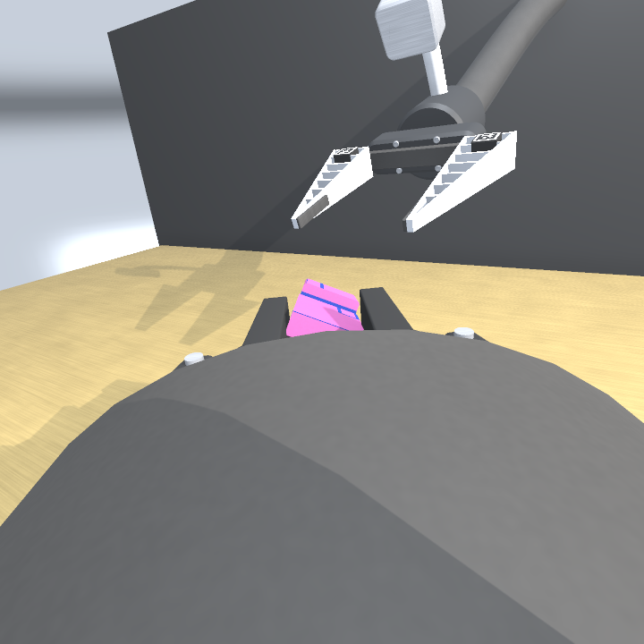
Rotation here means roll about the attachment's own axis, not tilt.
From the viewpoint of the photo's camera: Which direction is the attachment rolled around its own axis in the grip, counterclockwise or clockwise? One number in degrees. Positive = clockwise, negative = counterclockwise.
26

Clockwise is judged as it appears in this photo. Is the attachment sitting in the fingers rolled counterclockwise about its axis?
no
